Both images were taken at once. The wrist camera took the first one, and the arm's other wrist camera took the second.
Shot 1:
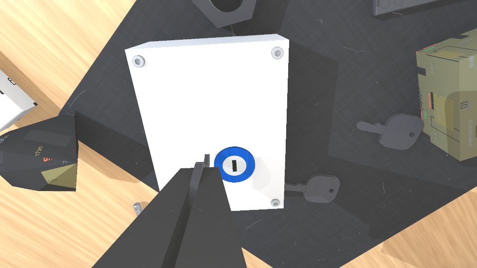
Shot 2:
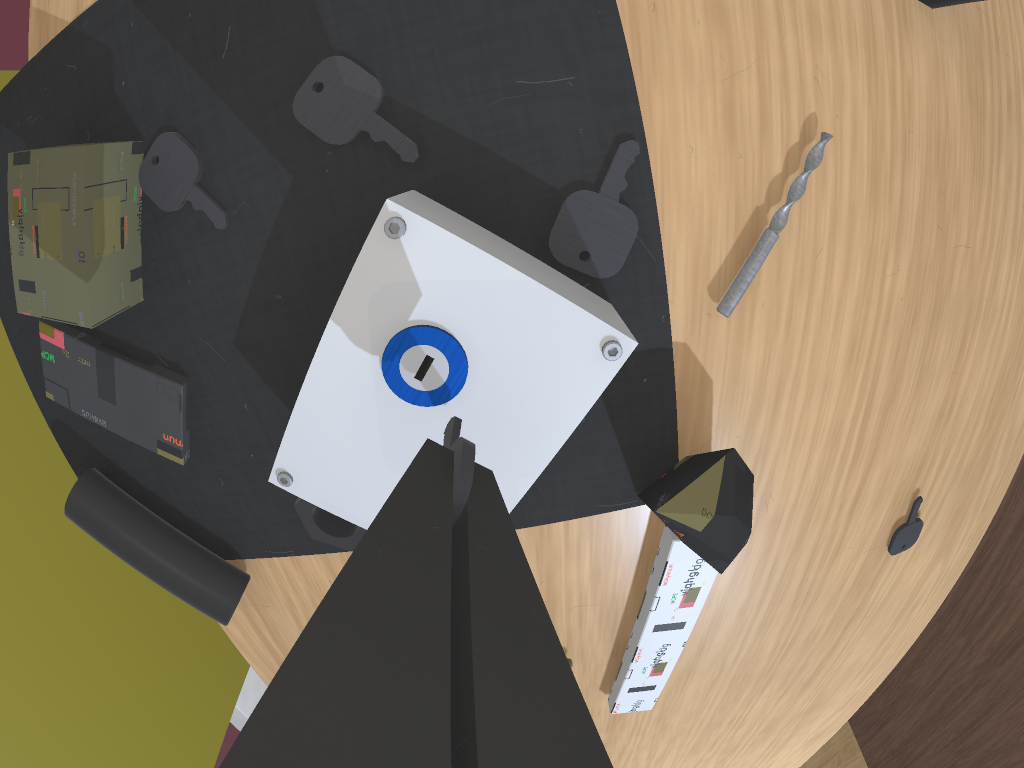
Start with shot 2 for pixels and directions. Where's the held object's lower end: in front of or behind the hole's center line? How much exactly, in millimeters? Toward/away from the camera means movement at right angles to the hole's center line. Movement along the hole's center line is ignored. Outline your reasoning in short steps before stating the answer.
Shot 2: tip at (452, 422), hole at (424, 368)
Shot 1: tip at (207, 155), hole at (234, 165)
Let g be the gap along the axis, d the offset away from shot 2's camera, and s the offset to the right in shot 2
s ≈ 11.5 mm
In shot 2 it looks 11.7 mm out along the axis: 0.44 g + 0.9 d - 0.09 s = 11.7
In shot 1 it looks -5.5 mm out along the axis: 0.55 g - 0.79 d + 0.25 s = -5.5
Solving: g = 3.0 mm, d = 12.7 mm
Answer: behind, 12.7 mm
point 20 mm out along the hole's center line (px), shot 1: (234, 187)
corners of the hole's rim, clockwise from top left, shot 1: (231, 160), (236, 159), (236, 171), (232, 171)
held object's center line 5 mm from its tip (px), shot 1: (206, 160)
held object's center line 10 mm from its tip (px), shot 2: (449, 442)
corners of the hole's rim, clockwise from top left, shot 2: (426, 354), (434, 358), (421, 381), (413, 377)
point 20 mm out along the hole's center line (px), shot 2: (411, 403)
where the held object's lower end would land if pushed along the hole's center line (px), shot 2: (453, 417)
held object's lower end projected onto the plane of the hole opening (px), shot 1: (208, 153)

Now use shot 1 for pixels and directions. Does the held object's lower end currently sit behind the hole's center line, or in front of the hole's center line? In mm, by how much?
in front, 7.1 mm

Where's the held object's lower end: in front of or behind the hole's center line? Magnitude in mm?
in front, 7.1 mm

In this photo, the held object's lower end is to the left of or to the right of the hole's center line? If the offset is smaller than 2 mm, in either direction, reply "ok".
left

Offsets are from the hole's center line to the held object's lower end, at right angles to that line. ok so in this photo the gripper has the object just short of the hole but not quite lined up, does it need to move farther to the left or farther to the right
farther to the right
